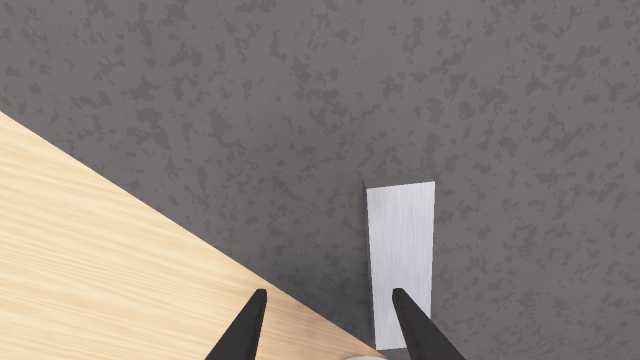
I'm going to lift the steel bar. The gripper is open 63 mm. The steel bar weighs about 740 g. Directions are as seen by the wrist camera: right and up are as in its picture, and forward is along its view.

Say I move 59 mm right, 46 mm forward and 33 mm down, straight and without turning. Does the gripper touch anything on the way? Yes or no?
No
